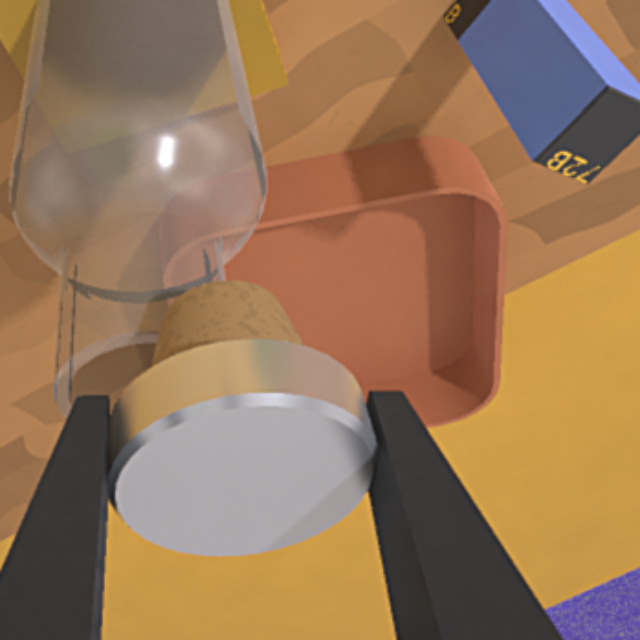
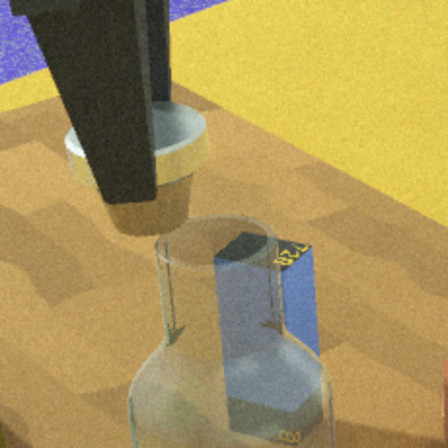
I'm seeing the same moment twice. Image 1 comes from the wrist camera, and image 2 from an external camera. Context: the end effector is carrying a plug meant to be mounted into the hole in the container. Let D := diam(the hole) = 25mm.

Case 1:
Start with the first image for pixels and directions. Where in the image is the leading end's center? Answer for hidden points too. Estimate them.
(223, 323)

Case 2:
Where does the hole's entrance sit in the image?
(147, 391)

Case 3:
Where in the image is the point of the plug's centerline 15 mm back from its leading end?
(235, 413)

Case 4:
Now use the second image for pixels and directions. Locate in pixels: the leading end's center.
(151, 219)

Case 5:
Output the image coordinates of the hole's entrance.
(216, 240)

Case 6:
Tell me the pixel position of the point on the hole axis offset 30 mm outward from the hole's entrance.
(205, 128)

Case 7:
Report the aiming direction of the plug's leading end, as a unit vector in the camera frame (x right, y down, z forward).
[0.05, 0.86, 0.51]

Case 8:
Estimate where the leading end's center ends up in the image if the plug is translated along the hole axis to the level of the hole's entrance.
(151, 221)

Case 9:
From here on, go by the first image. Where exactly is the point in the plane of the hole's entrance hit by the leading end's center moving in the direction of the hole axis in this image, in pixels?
(222, 320)

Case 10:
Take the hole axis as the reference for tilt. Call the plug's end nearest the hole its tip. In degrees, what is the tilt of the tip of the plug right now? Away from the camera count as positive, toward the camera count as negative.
+3°

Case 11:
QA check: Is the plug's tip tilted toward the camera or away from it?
The tip is tilted 3° away from the camera.

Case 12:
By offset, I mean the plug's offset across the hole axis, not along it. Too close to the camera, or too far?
Too close.
